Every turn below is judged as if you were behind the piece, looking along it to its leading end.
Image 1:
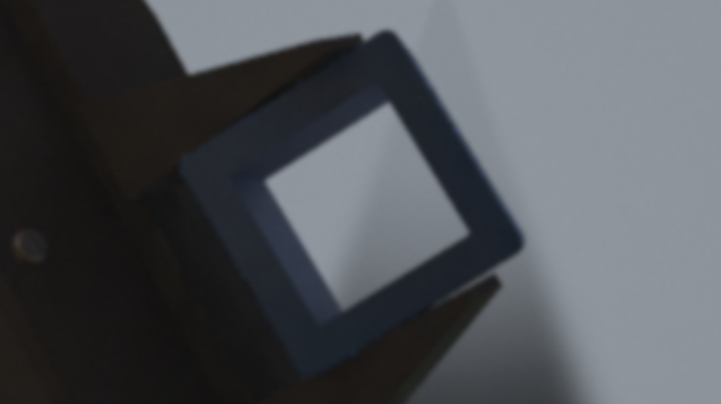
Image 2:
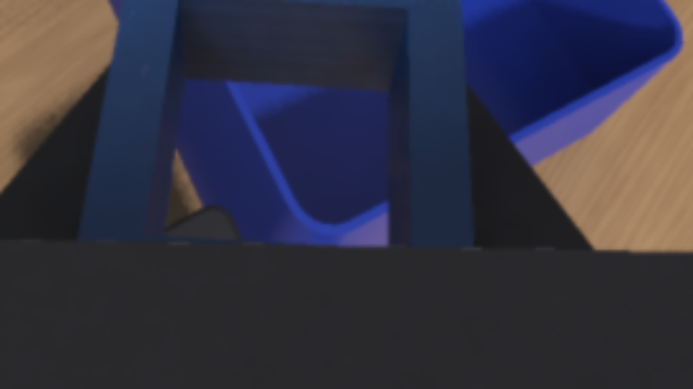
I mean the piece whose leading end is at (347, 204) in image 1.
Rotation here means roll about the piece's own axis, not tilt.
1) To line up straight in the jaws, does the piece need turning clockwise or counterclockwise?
counterclockwise
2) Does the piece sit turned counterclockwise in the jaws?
no
